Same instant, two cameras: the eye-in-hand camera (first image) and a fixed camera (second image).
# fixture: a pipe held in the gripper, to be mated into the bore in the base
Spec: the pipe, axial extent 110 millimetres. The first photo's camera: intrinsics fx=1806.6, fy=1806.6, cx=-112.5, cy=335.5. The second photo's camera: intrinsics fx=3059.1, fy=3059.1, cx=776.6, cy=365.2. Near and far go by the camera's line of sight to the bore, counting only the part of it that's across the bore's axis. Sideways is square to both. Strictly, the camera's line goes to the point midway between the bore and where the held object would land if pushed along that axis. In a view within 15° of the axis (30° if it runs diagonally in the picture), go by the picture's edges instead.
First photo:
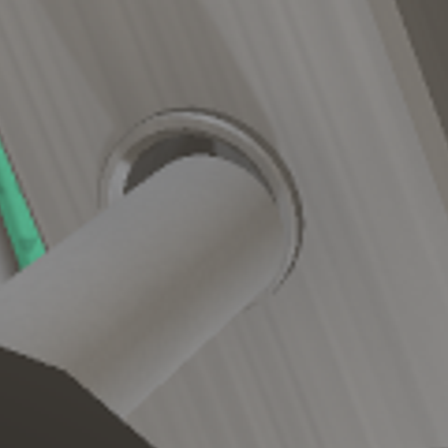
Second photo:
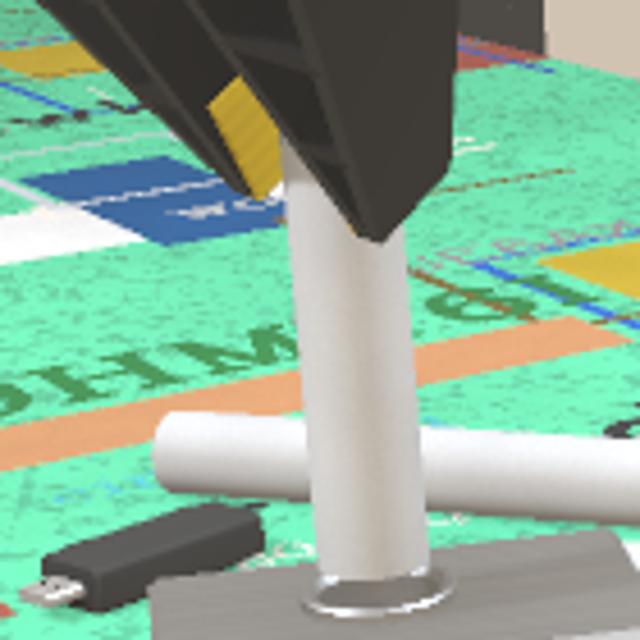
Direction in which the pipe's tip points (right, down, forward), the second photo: [0.04, 0.96, 0.27]
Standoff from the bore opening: 5 mm
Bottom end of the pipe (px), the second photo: [374, 562]

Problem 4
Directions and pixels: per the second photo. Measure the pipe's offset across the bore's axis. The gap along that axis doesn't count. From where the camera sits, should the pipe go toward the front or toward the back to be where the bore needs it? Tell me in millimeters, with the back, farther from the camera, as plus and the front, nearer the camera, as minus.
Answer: +4 mm
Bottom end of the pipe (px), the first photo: [210, 230]
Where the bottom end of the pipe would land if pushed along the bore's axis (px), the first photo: [230, 213]
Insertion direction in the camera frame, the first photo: [0.55, -0.39, 0.74]

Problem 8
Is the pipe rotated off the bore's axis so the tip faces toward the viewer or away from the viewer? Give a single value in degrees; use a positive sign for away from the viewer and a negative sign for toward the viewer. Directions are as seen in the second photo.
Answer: 0

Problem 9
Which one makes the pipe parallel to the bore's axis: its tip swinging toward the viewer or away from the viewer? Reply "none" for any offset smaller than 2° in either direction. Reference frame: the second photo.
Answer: none
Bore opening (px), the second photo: [378, 584]
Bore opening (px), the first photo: [192, 218]
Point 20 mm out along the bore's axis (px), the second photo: [366, 443]
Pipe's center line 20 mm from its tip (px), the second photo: [361, 418]
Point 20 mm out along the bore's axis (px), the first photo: [96, 294]
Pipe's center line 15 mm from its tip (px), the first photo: [138, 289]
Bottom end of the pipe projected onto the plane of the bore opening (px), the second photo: [376, 595]
